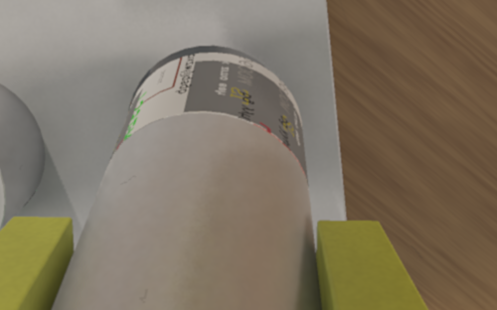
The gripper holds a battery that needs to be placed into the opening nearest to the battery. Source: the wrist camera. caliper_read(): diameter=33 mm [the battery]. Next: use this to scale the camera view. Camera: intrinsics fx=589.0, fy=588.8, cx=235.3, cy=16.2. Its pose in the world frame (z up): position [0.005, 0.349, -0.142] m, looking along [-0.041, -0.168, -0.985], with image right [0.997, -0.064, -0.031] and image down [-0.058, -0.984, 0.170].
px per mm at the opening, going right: 5.0
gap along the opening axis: 6 mm
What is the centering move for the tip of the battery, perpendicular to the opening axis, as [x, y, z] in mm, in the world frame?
[-1.6, -1.5, 0.0]
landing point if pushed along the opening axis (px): (217, 118)
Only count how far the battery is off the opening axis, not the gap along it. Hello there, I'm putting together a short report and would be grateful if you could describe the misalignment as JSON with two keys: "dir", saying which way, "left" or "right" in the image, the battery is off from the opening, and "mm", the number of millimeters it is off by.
{"dir": "right", "mm": 1}
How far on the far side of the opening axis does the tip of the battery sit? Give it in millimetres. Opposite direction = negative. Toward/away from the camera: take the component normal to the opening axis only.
-2
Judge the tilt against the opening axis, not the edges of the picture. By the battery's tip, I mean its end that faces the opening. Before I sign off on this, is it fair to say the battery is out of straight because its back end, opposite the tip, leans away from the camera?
Yes
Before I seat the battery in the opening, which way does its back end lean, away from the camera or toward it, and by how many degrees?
Away from the camera, by 13.0 degrees.
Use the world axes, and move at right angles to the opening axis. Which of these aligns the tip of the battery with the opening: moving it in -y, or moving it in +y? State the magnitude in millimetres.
1 mm -y
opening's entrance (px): (209, 126)
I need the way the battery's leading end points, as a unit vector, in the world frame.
[0.03, 0.22, -0.97]
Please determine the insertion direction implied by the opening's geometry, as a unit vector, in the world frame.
[0.00, 0.00, -1.00]
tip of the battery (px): (215, 129)
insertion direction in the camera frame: [0.03, -0.17, 0.98]
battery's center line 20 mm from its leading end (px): (205, 199)
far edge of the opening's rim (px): (195, 201)
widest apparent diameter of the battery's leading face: 172 px
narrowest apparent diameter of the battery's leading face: 145 px
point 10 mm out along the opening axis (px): (205, 145)
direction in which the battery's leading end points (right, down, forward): [0.04, -0.39, 0.92]
